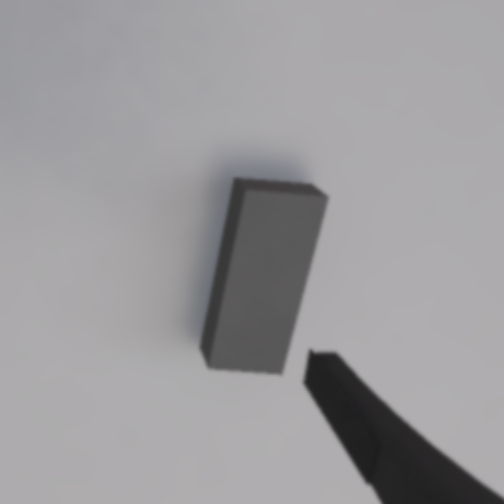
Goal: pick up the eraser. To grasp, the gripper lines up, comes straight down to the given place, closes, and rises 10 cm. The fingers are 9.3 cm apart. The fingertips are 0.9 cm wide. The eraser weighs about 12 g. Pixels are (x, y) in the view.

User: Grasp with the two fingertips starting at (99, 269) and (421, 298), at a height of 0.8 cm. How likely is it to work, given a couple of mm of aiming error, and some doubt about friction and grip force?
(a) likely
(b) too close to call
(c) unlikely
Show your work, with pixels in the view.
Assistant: Way in: clear.
The fingers overlap it by 0.4 cm from their tips.
Width at the pads: 2.1 cm
Once gripped, the pads press on it head-on.
Weight: about 12 g
Center of mass: (258, 278), 0.1 cm horizontally from the middle of where it's gripped
The pads can hold that.
Answer: a
